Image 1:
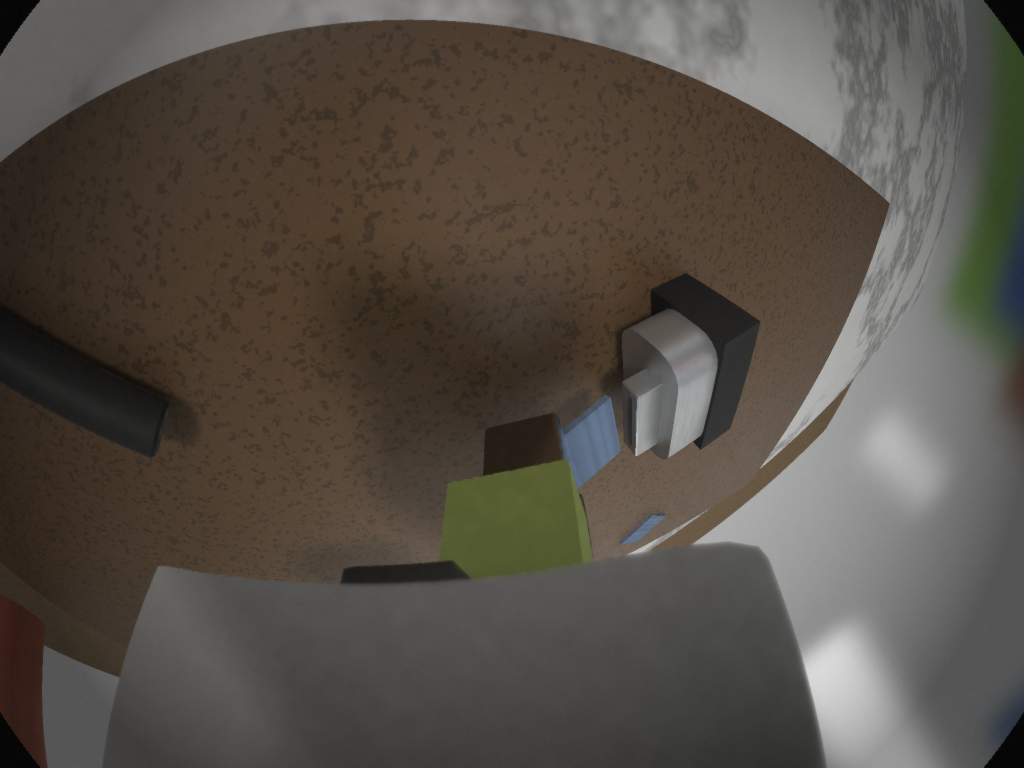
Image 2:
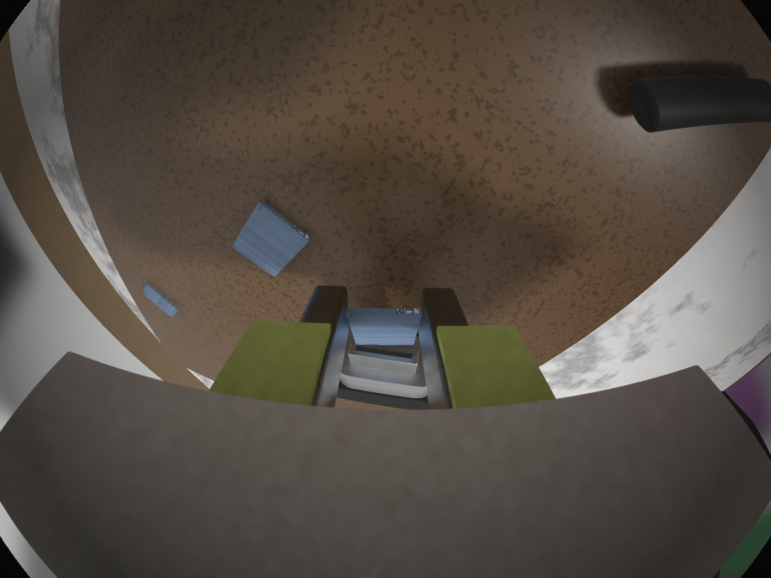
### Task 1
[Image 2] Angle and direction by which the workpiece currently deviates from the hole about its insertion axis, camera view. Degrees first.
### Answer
8° counterclockwise
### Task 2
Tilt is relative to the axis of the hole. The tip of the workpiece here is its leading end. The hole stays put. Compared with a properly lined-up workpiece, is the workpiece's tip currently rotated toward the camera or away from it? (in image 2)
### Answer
The tip is rotated 13° away from the camera.
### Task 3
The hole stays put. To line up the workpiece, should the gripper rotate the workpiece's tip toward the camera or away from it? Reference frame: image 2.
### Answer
Rotate the tip 13° toward the camera.
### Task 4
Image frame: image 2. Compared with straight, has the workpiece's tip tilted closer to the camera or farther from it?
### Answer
Farther from the camera.
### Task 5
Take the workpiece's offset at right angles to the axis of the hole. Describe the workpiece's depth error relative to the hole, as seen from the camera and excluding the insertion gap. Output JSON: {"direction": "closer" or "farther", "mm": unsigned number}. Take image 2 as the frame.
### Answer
{"direction": "farther", "mm": 2.1}
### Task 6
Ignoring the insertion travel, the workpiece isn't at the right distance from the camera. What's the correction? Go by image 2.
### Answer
Bring it closer to the camera.
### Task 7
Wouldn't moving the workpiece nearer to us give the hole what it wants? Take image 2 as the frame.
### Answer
Yes
